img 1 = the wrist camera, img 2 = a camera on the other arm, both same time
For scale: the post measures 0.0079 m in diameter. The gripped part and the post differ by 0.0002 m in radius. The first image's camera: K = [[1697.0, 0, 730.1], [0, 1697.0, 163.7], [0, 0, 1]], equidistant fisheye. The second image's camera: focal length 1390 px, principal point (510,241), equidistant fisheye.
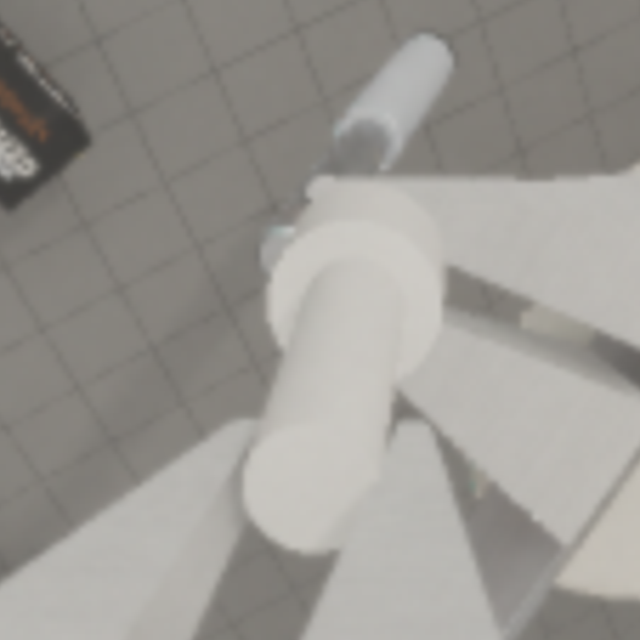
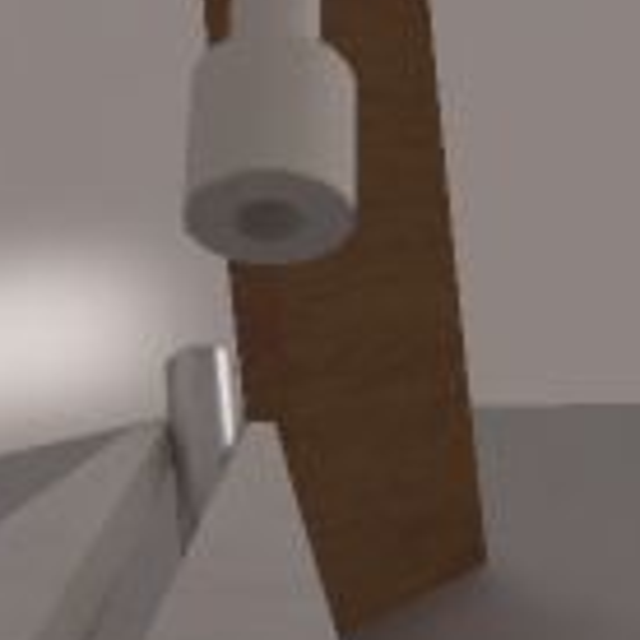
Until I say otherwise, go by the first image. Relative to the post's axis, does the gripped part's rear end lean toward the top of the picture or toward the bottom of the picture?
Up
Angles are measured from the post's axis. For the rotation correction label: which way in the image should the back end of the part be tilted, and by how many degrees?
Left, 7°
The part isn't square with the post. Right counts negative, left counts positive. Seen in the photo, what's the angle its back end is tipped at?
-7°
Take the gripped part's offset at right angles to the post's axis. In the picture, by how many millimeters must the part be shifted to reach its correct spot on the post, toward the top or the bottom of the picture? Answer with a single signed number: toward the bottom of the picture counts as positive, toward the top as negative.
+3 mm
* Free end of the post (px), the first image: (282,257)
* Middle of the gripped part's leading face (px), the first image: (365,261)
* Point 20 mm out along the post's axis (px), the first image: (243,312)
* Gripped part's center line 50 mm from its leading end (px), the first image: (331,401)
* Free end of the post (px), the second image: (199,359)
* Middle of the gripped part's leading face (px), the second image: (268,221)
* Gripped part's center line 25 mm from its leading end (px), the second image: (274,46)
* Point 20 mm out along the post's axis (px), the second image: (187,216)
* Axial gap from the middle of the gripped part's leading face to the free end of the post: 11 mm
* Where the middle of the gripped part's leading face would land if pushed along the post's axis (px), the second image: (278,301)
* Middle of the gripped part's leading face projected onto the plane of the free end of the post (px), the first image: (381,233)
